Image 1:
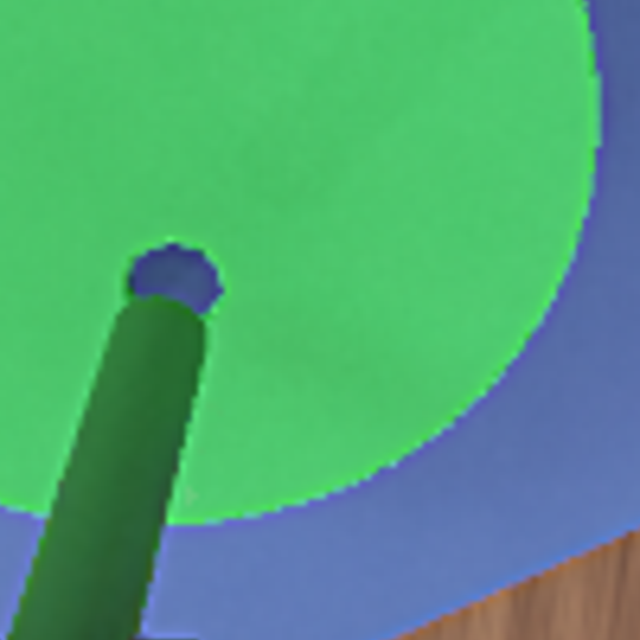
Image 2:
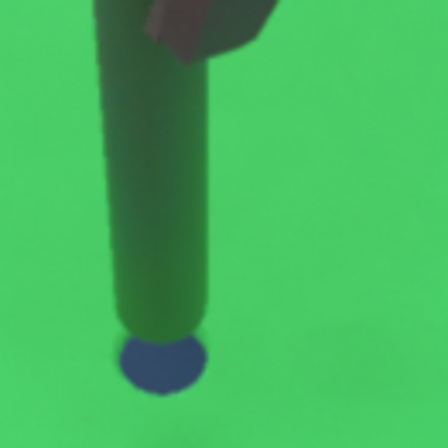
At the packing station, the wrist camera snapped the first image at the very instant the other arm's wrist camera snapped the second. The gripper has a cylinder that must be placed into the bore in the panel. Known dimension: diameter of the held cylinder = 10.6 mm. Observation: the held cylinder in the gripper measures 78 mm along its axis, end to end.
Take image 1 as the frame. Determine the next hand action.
It's lined up and straight, so push it straight in.
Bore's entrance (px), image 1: (174, 288)
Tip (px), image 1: (160, 338)
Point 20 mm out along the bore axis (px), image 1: (148, 380)
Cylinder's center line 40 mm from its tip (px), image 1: (95, 562)
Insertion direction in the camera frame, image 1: [-0.02, -0.49, 0.87]
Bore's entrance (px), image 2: (162, 353)
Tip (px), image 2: (161, 303)
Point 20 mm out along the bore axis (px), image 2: (159, 261)
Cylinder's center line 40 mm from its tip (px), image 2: (153, 80)
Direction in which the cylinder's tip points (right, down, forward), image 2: [0.02, 0.55, 0.84]
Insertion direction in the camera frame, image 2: [0.02, 0.54, 0.84]
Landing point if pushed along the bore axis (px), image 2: (162, 353)
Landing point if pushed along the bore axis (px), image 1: (174, 288)
